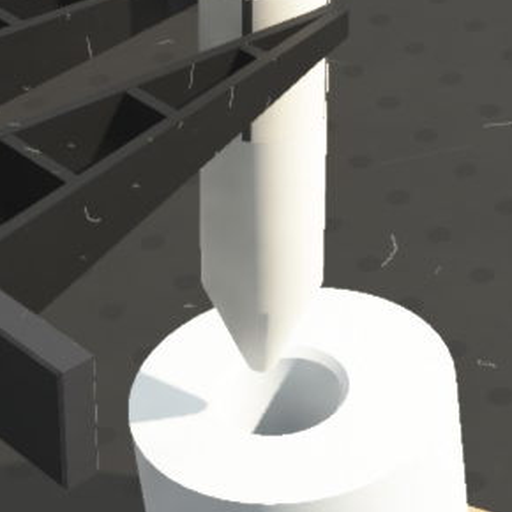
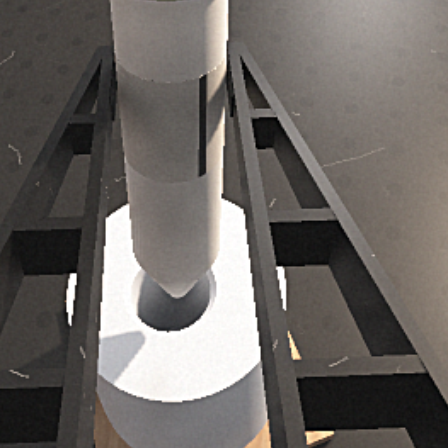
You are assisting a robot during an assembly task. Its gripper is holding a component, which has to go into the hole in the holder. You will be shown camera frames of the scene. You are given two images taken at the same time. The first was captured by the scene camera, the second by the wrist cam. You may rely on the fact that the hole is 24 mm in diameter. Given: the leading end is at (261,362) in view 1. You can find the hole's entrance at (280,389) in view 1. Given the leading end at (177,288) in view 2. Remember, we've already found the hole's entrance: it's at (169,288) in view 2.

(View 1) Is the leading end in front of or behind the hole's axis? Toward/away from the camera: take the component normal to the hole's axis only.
In front

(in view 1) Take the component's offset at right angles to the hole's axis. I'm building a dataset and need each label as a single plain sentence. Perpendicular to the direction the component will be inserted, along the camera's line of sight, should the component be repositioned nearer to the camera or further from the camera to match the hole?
It should be repositioned further from the camera.

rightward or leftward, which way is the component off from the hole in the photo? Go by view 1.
leftward

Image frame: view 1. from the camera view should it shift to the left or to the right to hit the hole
to the right

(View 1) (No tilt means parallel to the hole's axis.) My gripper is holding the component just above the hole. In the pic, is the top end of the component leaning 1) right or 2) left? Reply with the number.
1

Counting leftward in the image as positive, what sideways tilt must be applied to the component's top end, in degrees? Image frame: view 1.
7°

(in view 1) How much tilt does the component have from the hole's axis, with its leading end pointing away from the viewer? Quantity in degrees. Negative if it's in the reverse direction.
-1
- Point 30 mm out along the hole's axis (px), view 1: (263,267)
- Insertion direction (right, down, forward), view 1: [0.09, 0.86, 0.51]
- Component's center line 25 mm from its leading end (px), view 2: (175,231)
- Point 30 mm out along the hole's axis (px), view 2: (160,234)
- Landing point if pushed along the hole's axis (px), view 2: (180,308)
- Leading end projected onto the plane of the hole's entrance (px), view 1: (268,412)

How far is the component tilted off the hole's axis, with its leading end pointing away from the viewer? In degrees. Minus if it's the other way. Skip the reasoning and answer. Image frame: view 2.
-5
